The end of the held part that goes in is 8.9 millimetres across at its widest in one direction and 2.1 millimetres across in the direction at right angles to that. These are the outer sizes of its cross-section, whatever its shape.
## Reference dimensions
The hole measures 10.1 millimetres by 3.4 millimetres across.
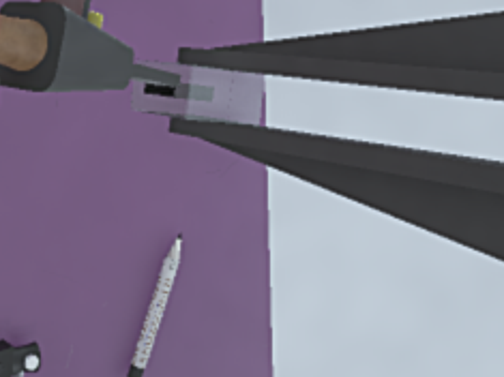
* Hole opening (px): [159, 88]
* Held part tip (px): [162, 79]
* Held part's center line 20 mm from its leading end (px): [76, 57]
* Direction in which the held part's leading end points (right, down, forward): [0.73, 0.18, 0.66]
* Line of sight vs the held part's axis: 45°
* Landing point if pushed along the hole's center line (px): [268, 91]
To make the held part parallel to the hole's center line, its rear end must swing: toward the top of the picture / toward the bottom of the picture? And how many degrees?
5° down
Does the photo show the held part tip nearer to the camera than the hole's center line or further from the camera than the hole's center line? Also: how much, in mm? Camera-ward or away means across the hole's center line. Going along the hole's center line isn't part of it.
30.7 mm nearer
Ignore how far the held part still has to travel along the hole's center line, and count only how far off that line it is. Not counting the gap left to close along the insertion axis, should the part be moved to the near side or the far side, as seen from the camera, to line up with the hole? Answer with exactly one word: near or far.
far
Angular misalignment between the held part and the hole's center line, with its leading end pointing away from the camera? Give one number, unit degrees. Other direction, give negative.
2
